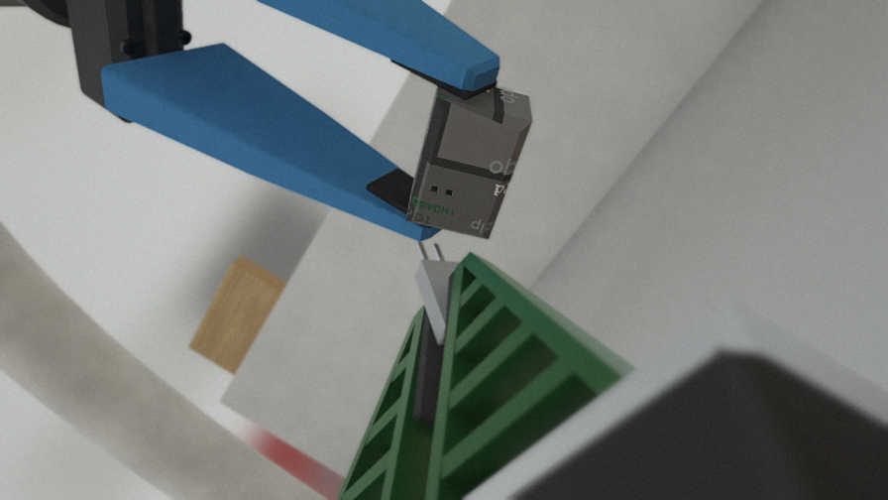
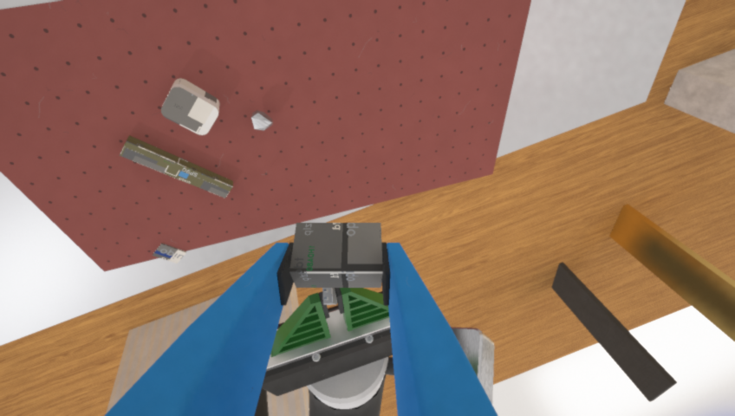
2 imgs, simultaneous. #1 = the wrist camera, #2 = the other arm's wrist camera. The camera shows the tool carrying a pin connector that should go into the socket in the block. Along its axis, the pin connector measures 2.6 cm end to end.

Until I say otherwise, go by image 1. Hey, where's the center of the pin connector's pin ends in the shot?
(427,244)

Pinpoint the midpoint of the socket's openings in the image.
(442,191)

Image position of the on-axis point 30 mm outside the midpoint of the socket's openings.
(433,278)

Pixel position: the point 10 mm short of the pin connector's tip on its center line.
(439,276)

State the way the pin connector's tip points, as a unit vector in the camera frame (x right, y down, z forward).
[-0.27, -0.63, 0.73]

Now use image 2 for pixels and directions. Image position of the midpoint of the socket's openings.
(328,274)

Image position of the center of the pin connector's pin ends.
(325,294)

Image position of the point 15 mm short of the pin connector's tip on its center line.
(329,295)

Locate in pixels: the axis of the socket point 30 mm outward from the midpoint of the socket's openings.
(334,301)

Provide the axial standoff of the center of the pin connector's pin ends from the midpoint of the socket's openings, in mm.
17 mm

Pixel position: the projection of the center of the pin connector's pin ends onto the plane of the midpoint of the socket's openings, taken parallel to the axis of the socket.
(321,278)

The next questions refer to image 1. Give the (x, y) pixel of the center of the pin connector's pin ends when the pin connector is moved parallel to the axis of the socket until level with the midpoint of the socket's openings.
(432,199)

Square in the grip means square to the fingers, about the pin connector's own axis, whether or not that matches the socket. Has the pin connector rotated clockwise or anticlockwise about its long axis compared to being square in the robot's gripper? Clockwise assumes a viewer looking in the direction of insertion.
Anticlockwise

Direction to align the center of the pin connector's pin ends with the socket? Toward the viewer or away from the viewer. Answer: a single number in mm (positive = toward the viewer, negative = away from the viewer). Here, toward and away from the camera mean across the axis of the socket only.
+3

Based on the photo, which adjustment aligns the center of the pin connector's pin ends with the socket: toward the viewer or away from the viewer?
Toward

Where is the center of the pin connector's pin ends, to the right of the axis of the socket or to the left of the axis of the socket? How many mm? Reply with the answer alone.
Left, 2 mm

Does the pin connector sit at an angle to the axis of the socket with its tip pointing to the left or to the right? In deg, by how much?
Left, 19°

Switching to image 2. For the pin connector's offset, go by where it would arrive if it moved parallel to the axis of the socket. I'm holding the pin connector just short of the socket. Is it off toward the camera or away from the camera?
It's off toward the camera.
